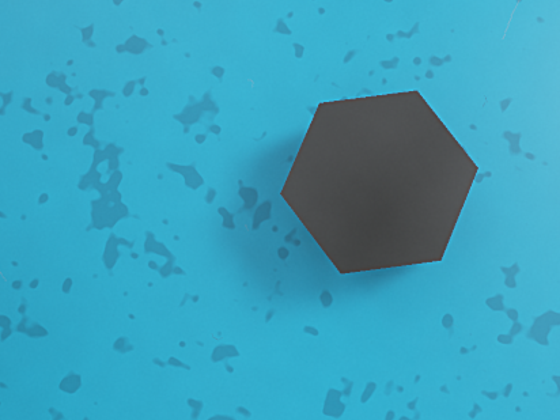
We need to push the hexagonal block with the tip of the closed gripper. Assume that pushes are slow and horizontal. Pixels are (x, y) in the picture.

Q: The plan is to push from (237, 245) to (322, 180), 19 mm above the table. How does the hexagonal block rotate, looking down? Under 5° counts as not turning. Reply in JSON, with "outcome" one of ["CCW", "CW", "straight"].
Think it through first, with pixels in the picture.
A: In the picture, it goes mostly right.
The center of mass is at (378, 185).
The push's line passes above the center of mass.
Pushing right, above the center of mass, turns it clockwise.
Answer: {"outcome": "CW"}
